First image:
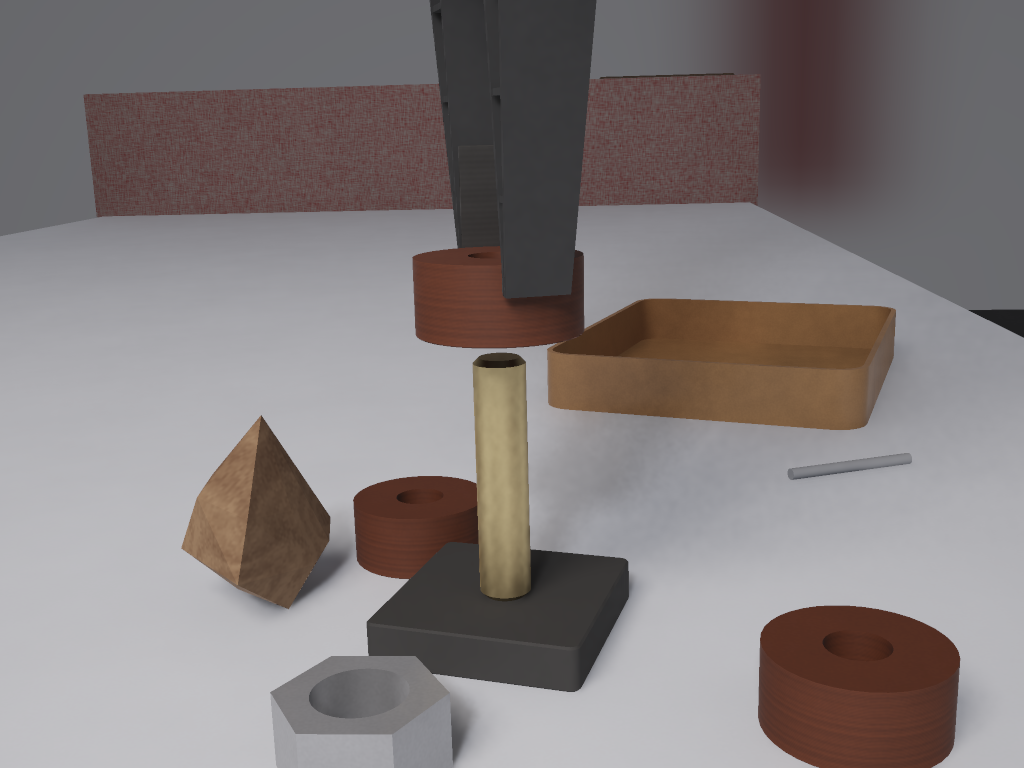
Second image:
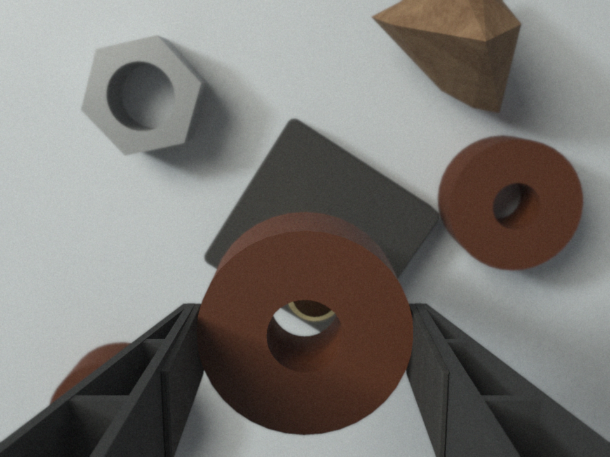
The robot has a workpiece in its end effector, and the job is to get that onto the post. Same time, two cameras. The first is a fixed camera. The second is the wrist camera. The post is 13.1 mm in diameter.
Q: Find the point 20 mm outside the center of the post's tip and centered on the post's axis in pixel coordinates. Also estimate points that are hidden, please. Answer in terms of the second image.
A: (316, 327)

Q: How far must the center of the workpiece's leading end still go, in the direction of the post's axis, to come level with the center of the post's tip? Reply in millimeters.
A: 6.4 mm

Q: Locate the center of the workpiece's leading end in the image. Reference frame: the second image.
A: (304, 304)

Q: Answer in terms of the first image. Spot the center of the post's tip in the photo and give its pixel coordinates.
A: (498, 356)

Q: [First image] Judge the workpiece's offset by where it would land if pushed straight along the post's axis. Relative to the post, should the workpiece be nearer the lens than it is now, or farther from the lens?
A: Farther

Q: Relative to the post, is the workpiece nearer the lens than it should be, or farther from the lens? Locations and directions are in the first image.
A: Nearer

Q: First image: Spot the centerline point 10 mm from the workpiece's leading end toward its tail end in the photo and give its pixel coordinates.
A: (498, 291)

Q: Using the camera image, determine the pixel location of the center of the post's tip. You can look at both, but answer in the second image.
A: (314, 295)

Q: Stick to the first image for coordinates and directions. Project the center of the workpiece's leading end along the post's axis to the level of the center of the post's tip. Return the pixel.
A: (500, 358)

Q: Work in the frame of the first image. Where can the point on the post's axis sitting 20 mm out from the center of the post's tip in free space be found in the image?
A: (496, 275)

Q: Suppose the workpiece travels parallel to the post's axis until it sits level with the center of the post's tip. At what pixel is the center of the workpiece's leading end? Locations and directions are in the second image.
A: (304, 295)

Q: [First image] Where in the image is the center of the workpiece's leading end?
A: (500, 332)
